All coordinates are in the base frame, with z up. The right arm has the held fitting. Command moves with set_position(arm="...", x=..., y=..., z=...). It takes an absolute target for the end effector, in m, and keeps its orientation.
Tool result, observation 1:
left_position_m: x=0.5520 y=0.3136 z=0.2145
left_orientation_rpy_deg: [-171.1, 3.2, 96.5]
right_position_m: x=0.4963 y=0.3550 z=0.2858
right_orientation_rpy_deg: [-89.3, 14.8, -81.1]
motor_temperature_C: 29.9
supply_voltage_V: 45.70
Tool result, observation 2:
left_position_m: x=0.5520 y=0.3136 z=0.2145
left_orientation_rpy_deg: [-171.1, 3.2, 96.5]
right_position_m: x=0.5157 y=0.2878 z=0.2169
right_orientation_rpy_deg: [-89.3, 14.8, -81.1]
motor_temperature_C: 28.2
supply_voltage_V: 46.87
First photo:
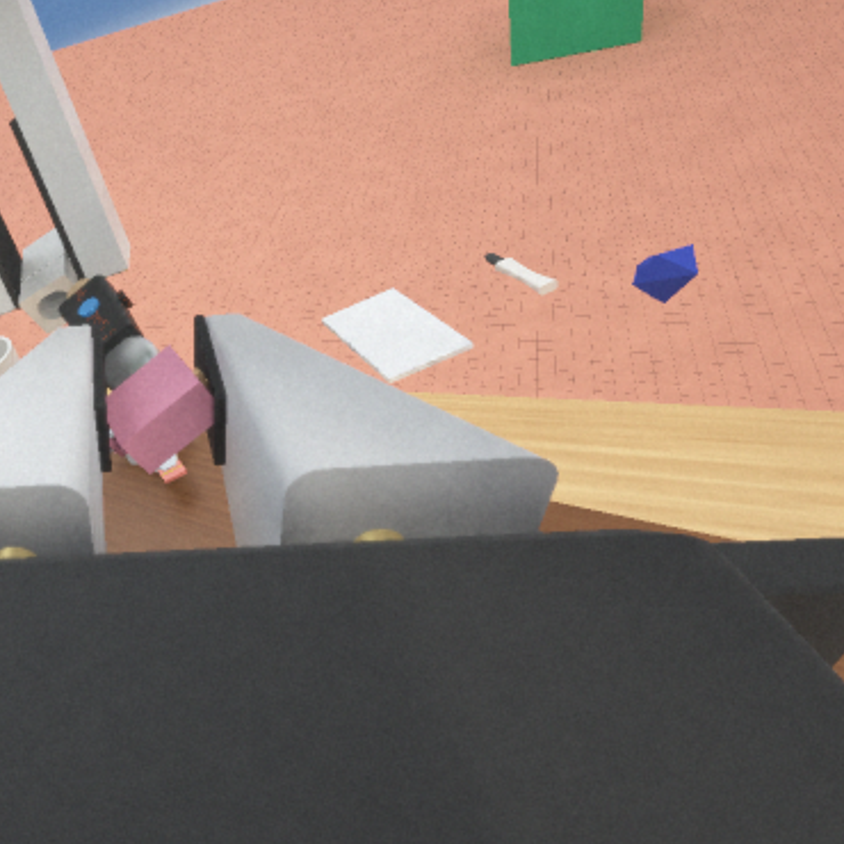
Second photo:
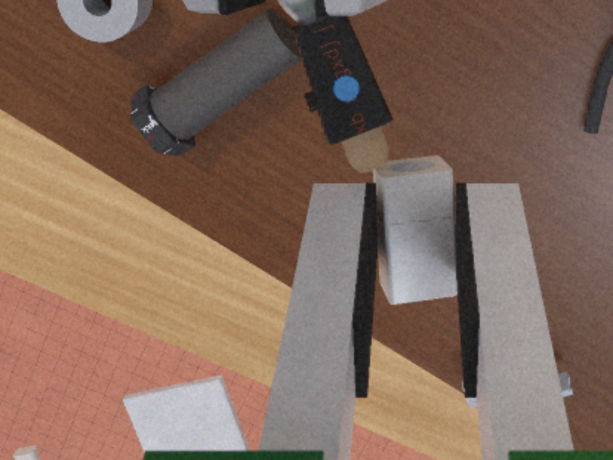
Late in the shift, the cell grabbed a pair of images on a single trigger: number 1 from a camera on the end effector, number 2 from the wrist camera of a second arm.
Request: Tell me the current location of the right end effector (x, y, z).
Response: x=0.5157 y=0.2878 z=0.2169
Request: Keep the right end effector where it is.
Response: set_position(arm="right", x=0.5157, y=0.2878, z=0.2169)
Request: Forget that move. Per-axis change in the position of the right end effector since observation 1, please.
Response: x=0.0194 y=-0.0672 z=-0.0689
